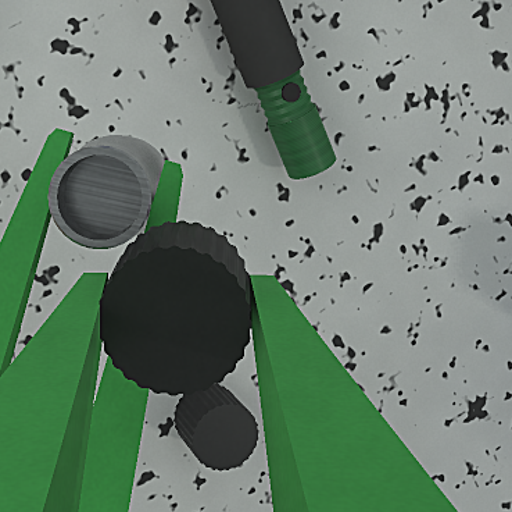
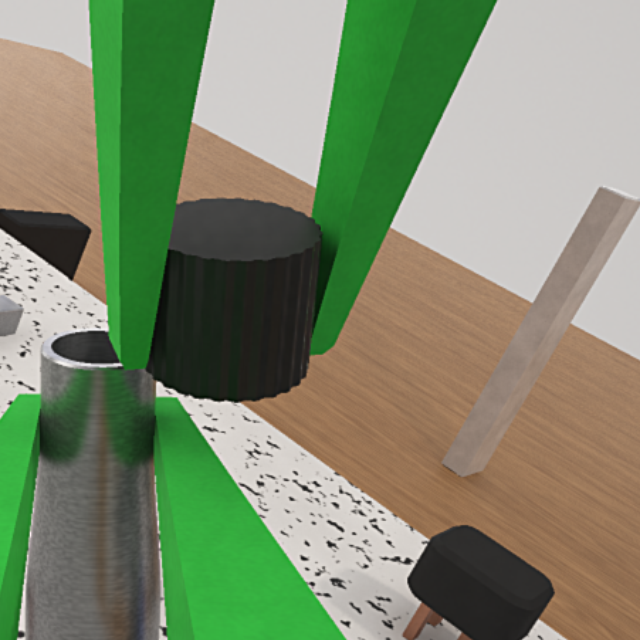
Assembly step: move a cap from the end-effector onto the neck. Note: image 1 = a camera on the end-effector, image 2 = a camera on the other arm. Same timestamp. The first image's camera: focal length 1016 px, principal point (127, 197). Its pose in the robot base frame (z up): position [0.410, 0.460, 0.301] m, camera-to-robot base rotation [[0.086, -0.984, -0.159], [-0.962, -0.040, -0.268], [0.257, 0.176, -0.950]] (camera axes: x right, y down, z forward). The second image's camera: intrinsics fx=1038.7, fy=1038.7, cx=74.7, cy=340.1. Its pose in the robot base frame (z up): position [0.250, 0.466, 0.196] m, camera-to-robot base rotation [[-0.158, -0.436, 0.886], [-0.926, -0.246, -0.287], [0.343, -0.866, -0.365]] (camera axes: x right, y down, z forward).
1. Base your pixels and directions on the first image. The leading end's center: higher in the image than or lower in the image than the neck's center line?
lower
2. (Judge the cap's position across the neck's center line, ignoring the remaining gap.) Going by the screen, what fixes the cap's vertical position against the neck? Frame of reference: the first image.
Bring it higher
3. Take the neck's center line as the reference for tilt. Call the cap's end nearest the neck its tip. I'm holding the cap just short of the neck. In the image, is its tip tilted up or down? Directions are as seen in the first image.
Up
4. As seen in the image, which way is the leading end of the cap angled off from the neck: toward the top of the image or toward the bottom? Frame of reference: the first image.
top
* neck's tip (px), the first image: (99, 197)
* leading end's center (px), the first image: (181, 288)
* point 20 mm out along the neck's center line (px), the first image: (88, 204)
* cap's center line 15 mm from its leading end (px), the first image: (175, 313)
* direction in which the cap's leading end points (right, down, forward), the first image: [0.11, -0.16, 0.98]
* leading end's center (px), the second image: (224, 360)
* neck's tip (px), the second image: (99, 346)
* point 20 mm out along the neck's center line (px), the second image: (102, 211)
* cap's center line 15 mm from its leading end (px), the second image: (230, 258)
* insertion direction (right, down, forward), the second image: [-0.02, 0.94, 0.34]
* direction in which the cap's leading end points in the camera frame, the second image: [0.01, 0.89, 0.46]
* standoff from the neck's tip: 2.2 mm
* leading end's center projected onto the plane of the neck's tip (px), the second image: (223, 375)
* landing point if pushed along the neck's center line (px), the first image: (181, 286)
